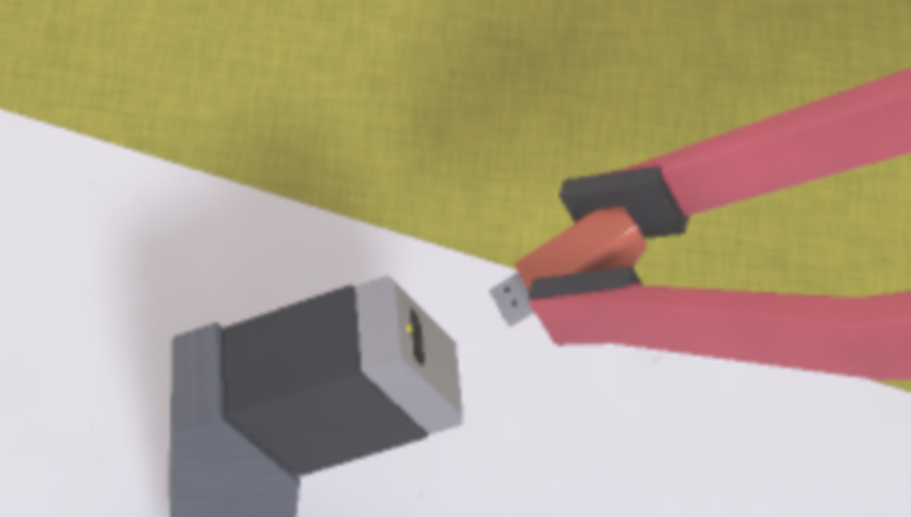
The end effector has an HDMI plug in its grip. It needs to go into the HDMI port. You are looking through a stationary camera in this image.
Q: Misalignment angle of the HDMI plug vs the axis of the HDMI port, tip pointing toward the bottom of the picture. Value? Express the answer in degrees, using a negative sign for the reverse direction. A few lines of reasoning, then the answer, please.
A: Tip at (500, 311)
30 mm back along its center line: (602, 246)
If it were straight, that would be at (611, 275)
The difference has a component of 30.3 px toward the top of the picture
At about 4.05 px/mm, that's 30.3 / 4.05 = 7.5 mm
Its rear end leans asin(7.5 / 30) = 14° that way, so its tip points toward the bottom of the picture
So: 14

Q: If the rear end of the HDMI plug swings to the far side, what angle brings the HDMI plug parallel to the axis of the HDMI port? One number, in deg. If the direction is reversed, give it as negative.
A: -14

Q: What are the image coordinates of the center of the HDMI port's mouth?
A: (417, 338)

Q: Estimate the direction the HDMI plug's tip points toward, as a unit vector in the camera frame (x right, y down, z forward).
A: [-0.83, 0.54, 0.16]

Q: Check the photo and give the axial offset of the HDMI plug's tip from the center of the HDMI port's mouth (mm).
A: 22.9 mm

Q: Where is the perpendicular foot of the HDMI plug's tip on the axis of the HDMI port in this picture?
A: (499, 311)

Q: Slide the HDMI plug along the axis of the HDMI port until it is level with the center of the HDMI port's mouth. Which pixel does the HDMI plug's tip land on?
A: (418, 337)
